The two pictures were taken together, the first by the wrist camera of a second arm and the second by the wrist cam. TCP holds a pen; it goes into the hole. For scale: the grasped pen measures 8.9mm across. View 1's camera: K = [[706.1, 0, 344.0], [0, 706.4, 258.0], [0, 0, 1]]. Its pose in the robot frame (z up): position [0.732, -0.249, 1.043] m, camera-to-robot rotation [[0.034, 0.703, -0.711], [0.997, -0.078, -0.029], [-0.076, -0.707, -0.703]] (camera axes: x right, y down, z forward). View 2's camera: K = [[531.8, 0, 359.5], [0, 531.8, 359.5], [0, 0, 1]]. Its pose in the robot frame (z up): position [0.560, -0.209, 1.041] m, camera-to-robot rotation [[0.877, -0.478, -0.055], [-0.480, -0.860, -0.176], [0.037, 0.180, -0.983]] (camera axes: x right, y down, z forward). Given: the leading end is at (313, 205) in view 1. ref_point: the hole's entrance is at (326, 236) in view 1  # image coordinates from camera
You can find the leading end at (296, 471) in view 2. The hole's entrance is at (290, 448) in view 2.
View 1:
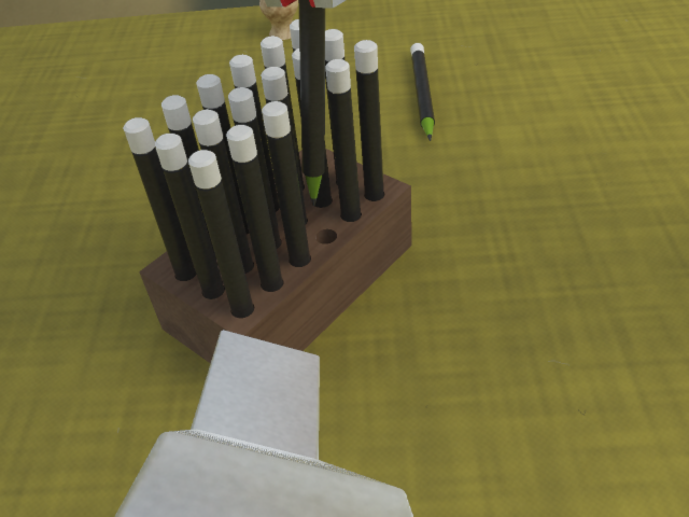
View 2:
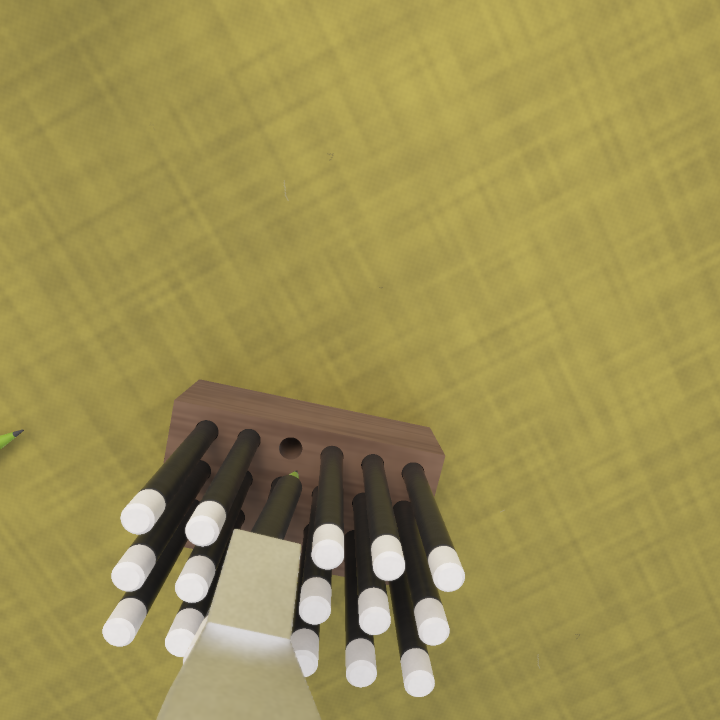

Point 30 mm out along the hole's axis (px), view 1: (319, 182)
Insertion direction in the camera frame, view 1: [0.08, 0.71, 0.70]
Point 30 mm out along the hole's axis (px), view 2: (282, 477)
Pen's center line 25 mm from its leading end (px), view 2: (285, 495)
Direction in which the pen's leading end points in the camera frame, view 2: [0.02, -0.10, 0.99]
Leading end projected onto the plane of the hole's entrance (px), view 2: (300, 452)
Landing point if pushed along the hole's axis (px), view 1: (318, 241)
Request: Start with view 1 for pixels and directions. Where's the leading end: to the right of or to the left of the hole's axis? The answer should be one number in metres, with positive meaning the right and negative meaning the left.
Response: -0.0035
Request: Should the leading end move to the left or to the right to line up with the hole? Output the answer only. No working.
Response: Right
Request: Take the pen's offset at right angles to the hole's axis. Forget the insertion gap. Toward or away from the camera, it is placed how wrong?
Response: Too much toward the camera
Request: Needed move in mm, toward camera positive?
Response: -2.5 mm
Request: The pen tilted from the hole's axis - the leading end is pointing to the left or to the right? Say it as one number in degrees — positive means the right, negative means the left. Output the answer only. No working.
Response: -5.8
